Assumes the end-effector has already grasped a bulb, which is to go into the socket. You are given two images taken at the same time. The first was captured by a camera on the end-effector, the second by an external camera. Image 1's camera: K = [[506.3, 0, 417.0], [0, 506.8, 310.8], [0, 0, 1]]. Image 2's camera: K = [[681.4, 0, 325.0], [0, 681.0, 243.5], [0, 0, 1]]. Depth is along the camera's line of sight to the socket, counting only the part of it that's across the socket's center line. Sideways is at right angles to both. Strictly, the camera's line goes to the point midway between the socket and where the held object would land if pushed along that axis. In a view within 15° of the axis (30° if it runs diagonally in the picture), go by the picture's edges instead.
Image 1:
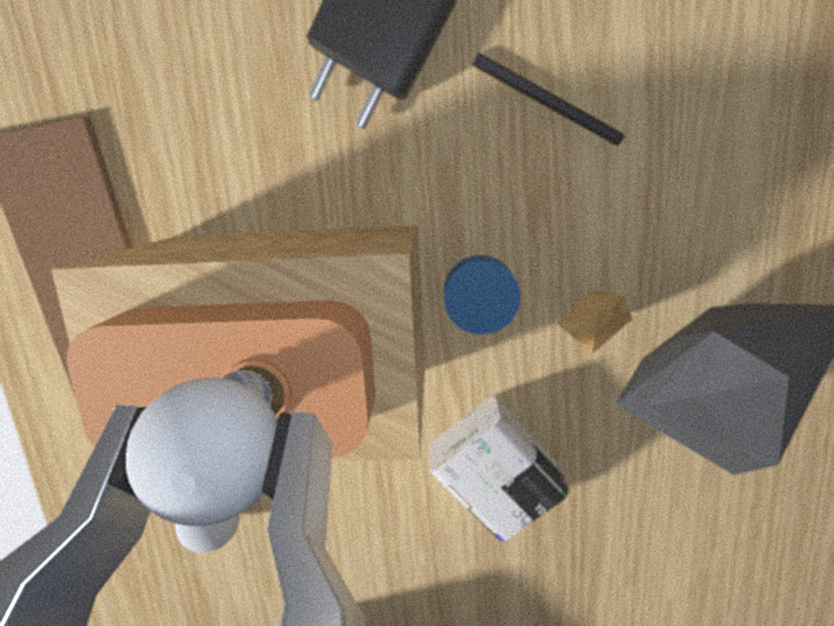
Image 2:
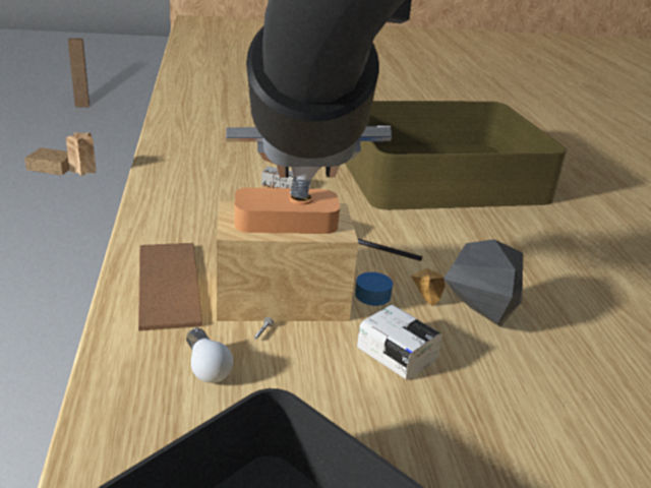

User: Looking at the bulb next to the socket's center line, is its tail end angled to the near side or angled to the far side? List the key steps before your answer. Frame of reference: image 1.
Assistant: Leading end at (244, 395)
30 mm back along its center line: (208, 448)
If it were straight, that would be at (187, 464)
The difference has a component of 23.9 px to the near side
At about 4.51 px/mm, that's 23.9 / 4.51 = 5.3 mm
Its tail end leans asin(5.3 / 30) = 10° that way, so its leading end points to the far side
So: near side
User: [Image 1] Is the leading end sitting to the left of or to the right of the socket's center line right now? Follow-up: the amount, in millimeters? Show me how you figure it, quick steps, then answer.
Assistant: Leading end at (244, 395), socket at (254, 394)
Gap along the axis ≈ 1.3 mm
Pushed straight in, it lands at (246, 393)
Its miss has a component of 6.4 px left
Scale that way ≈ 4.06 px/mm
Offset = 6.4 / 4.06 = 1.6 mm
So: 1.6 mm left
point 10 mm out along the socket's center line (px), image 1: (239, 413)
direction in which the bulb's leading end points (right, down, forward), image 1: [-0.11, -0.17, 0.98]
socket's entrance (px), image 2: (301, 196)
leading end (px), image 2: (298, 195)
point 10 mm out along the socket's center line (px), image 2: (302, 184)
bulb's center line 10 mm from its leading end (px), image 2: (301, 182)
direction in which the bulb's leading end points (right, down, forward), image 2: [-0.21, 0.90, 0.37]
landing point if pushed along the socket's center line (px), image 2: (298, 196)
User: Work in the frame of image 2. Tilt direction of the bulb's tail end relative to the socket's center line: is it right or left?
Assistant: right
